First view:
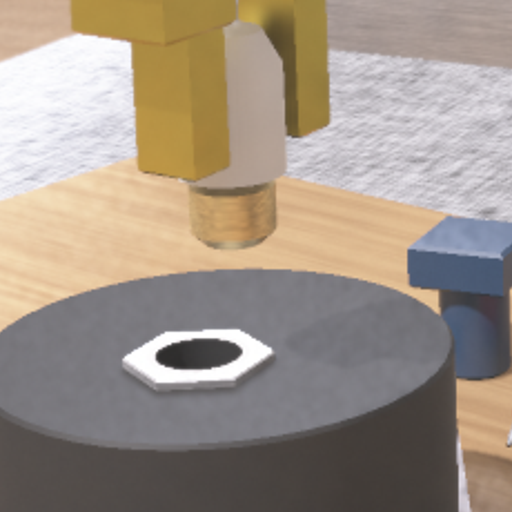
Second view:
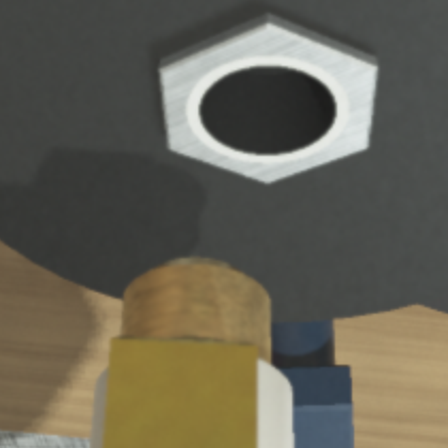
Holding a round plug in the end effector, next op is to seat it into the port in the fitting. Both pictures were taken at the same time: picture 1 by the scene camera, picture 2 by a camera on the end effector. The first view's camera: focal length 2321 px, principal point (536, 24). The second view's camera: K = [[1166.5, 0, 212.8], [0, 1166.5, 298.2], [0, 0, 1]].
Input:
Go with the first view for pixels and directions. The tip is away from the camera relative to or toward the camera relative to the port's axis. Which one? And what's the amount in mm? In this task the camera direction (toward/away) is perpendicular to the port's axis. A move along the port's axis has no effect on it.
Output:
toward, 2.7 mm

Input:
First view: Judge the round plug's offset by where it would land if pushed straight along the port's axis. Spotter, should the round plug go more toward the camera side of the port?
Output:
No

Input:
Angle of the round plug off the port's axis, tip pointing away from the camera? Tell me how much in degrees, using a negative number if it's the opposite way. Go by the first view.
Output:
0.0

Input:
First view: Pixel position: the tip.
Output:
(234, 240)

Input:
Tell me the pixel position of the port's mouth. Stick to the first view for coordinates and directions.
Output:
(198, 354)

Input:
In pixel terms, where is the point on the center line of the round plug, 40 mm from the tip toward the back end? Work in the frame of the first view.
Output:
(224, 39)

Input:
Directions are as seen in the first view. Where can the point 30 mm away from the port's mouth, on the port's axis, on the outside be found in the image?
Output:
(191, 208)

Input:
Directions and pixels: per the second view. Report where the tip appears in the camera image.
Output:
(197, 285)

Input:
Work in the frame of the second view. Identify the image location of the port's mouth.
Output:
(267, 112)

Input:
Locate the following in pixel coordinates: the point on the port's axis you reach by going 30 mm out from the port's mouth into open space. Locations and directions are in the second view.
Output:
(268, 321)

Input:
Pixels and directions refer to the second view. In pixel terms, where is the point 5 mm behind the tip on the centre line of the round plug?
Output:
(195, 322)

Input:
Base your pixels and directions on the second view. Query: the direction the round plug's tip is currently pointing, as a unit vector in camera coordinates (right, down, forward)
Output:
[0.02, -0.85, 0.52]

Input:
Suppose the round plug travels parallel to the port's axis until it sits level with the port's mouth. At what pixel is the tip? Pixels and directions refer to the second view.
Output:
(202, 123)

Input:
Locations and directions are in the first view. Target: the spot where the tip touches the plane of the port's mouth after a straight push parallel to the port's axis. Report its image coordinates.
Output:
(239, 356)
